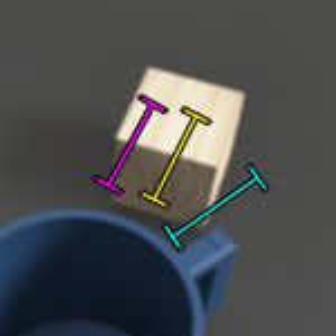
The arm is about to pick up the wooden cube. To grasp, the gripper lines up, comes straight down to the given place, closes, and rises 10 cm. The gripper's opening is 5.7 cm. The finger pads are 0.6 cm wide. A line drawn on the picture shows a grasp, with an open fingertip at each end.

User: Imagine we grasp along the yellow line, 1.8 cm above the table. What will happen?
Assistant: It's held firmly, and lifts cleanly.
